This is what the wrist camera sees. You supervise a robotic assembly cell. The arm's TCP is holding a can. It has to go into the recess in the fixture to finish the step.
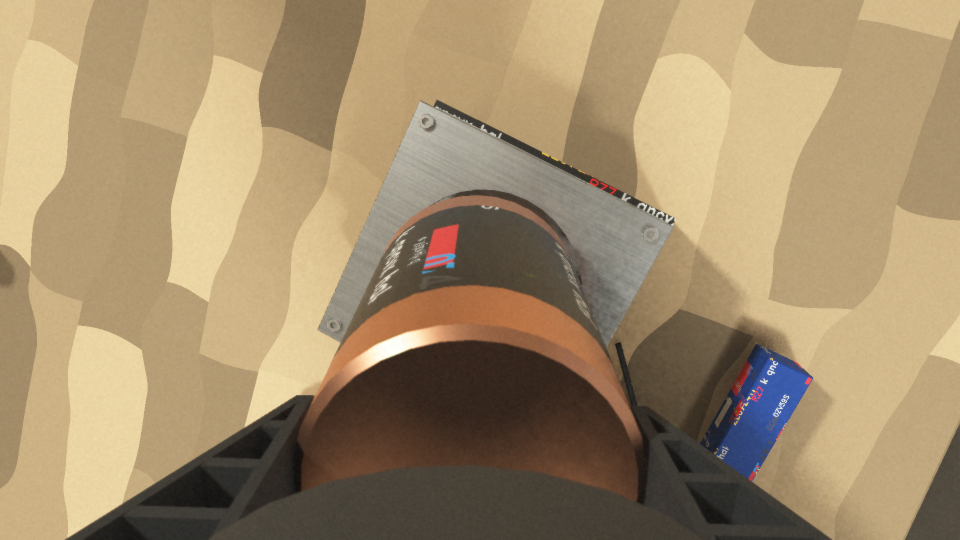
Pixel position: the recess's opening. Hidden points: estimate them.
[482, 288]
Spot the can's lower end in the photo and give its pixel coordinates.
[476, 290]
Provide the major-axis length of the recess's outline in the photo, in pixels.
196 px
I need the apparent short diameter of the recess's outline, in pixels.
189 px
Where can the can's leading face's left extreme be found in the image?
[384, 294]
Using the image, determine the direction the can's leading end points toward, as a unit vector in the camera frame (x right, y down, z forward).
[0.01, -0.33, 0.94]
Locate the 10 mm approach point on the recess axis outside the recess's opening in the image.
[476, 293]
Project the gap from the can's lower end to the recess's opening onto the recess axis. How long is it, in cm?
Can't tell exactly from nearly end-on: probably 0.00 to 1.60 cm. A look from the side would help.
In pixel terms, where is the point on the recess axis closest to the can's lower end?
[477, 293]
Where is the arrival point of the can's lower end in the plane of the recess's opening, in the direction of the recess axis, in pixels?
[481, 286]
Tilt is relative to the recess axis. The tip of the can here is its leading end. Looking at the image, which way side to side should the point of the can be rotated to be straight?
Right
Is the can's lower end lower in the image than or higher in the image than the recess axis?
Higher
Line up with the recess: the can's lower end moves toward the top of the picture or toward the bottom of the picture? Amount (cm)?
Down, 0.07 cm
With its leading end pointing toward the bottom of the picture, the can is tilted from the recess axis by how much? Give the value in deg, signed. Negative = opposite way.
-12
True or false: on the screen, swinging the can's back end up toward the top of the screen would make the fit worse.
False
